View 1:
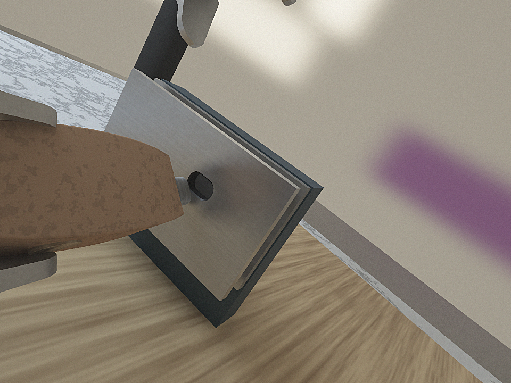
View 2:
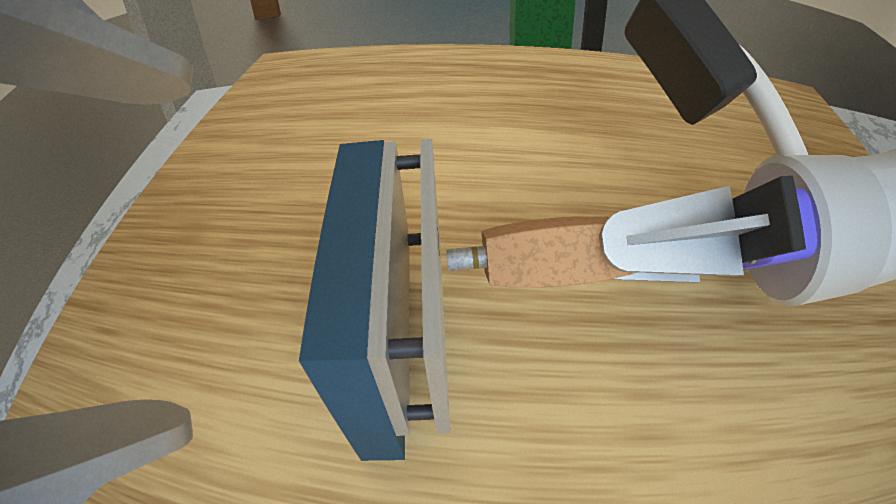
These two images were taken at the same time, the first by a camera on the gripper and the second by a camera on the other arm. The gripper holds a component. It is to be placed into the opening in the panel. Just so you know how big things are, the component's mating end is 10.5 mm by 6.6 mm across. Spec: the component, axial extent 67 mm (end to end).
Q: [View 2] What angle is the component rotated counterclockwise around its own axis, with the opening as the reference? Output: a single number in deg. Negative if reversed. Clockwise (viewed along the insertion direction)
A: -37
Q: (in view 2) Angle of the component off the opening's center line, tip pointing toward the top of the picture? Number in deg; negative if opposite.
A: -1
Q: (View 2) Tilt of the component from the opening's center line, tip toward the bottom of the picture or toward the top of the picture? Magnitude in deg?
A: 1° down
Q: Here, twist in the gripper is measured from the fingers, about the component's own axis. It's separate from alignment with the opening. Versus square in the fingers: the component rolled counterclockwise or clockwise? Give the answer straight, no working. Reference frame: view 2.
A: Counterclockwise
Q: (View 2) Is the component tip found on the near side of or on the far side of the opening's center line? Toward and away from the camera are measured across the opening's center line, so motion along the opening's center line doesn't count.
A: Far side
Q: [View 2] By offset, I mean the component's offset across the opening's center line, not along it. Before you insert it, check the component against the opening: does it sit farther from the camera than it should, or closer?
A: Farther
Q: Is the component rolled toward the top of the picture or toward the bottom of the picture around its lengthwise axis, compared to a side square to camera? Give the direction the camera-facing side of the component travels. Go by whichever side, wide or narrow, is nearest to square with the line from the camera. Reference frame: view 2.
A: Down
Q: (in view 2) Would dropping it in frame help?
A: No
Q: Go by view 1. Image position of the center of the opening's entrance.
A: [199, 186]
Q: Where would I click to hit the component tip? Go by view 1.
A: [182, 191]
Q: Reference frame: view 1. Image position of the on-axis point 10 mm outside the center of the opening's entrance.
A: [182, 186]
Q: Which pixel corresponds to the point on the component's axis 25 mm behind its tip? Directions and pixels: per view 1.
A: [130, 191]
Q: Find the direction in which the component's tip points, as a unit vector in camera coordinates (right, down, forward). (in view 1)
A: [0.41, 0.00, 0.91]
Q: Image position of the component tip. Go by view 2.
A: [447, 260]
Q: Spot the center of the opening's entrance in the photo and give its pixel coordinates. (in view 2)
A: [438, 242]
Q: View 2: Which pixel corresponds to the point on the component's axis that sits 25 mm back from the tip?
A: [520, 253]
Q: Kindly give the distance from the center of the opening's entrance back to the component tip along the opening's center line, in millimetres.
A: 2
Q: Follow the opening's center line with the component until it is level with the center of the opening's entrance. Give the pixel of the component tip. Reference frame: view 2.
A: [439, 260]
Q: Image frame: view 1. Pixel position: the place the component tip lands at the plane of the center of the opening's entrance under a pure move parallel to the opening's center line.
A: [187, 191]
